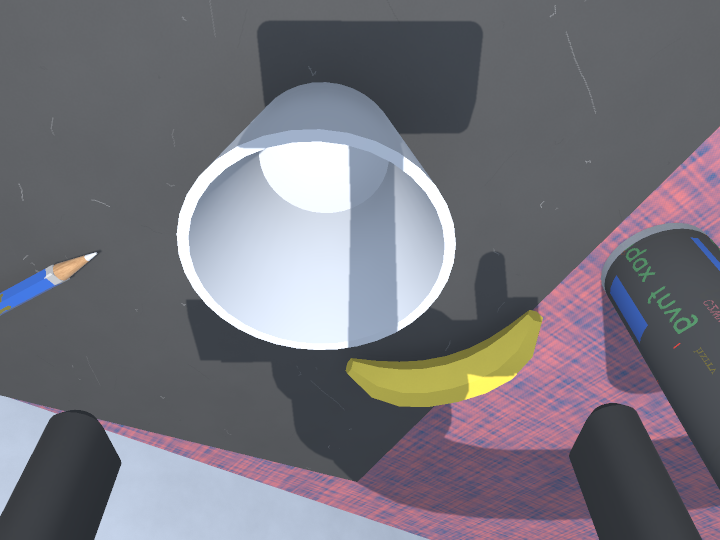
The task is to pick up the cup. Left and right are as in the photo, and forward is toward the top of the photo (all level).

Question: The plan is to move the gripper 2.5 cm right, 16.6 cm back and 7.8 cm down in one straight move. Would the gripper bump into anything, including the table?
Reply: No

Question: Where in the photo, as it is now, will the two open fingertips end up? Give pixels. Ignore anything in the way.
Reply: [302, 478] and [490, 475]

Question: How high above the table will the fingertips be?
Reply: 5.5 cm

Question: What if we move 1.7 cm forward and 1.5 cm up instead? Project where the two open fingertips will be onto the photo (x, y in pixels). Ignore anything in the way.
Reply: [58, 456] and [626, 447]

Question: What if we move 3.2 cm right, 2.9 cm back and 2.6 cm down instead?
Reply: [284, 411] and [625, 406]

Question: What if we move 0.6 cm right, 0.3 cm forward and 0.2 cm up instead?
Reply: [135, 437] and [608, 430]

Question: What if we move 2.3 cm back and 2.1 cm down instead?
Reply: [165, 415] and [528, 410]

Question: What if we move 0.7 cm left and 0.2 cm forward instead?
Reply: [79, 430] and [546, 423]

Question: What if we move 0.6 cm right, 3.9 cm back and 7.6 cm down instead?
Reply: [229, 315] and [496, 313]
